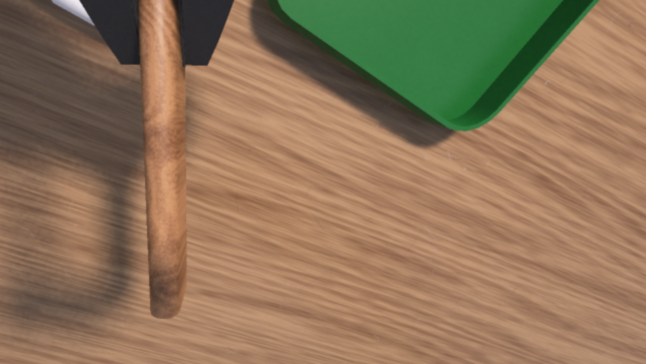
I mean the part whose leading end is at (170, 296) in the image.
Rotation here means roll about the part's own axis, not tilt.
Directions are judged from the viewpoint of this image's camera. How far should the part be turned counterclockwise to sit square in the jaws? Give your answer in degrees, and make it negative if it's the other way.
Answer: 4.1
